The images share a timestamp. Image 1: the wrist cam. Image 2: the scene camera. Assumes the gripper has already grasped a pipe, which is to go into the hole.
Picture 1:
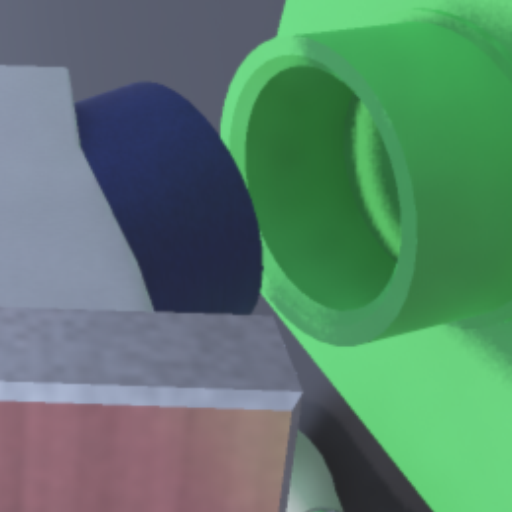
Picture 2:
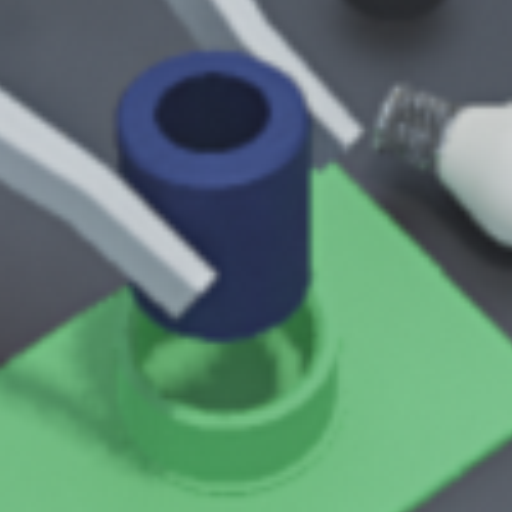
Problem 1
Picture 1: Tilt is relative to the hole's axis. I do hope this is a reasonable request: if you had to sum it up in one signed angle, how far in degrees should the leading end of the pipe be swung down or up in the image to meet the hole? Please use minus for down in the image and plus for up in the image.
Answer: -10°

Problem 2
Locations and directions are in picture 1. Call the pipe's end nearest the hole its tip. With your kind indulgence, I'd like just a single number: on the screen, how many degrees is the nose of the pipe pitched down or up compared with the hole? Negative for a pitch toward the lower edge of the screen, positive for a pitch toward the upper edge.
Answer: +10°

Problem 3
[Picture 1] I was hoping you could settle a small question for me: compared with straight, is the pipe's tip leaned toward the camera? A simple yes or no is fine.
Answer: No

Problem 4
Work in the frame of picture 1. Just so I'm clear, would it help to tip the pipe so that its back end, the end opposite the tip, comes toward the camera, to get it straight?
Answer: No

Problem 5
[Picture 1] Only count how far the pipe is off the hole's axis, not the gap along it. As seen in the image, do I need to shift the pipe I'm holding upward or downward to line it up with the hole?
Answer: downward
